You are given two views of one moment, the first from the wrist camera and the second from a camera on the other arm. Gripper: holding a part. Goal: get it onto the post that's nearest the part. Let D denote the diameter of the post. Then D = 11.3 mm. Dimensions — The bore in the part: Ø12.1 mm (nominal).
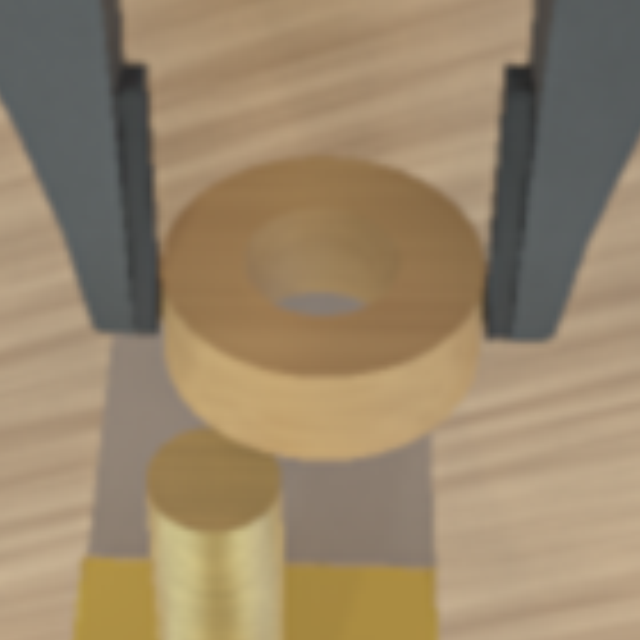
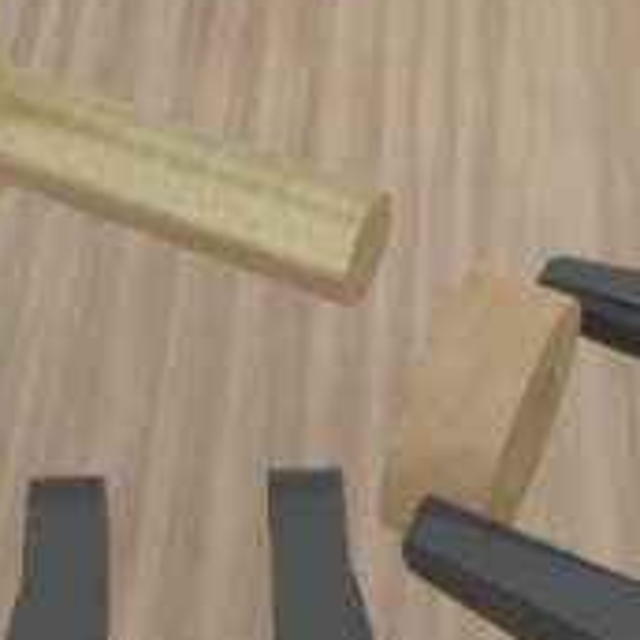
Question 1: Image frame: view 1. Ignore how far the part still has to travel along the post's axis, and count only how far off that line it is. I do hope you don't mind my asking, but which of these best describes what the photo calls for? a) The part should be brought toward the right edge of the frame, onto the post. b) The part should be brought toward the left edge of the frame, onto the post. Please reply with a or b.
b
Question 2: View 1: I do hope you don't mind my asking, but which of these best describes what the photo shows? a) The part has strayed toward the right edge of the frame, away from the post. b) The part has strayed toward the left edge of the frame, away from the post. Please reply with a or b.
a
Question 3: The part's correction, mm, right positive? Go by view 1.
-8.9 mm
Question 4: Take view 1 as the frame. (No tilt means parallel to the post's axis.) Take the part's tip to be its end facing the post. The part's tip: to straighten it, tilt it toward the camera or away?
Away, by 2°.
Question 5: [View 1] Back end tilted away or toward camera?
away
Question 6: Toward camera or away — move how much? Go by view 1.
5.4 mm toward the camera.
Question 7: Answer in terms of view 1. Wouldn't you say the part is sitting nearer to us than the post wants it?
No
